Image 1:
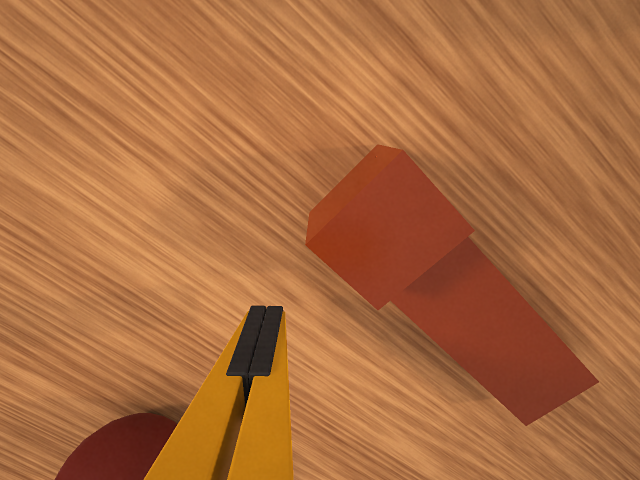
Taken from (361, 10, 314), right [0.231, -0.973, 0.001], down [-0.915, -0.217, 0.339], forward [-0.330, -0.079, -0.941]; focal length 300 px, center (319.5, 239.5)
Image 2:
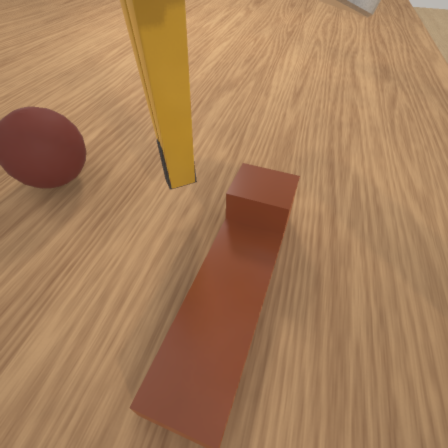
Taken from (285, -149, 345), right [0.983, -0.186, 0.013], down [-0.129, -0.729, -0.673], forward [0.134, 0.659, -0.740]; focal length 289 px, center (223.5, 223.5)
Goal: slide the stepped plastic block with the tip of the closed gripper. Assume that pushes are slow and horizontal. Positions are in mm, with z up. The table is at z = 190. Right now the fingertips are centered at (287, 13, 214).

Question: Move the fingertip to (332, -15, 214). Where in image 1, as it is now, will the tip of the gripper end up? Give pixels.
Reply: (371, 235)

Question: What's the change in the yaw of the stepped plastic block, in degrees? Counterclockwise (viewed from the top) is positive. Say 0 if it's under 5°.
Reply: -16

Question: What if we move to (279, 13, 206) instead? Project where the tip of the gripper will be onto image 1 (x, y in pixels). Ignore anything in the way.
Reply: (268, 328)

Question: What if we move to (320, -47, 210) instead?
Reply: (439, 279)

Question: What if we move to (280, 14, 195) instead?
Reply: (270, 313)

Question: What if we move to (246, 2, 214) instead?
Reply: (278, 406)
